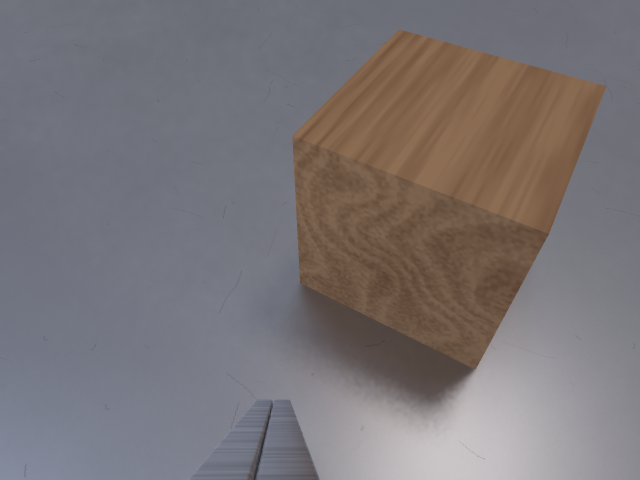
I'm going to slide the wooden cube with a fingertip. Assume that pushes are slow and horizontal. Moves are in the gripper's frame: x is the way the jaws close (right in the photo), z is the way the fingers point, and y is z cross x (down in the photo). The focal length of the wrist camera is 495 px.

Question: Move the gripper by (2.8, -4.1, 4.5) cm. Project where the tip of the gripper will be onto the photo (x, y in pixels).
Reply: (378, 227)

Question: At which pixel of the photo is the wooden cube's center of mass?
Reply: (436, 195)

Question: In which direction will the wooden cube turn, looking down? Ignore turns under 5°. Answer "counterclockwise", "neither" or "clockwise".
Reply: clockwise

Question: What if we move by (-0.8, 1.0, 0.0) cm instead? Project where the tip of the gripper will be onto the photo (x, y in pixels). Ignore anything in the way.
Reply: (241, 475)

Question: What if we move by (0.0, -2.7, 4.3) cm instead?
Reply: (286, 274)
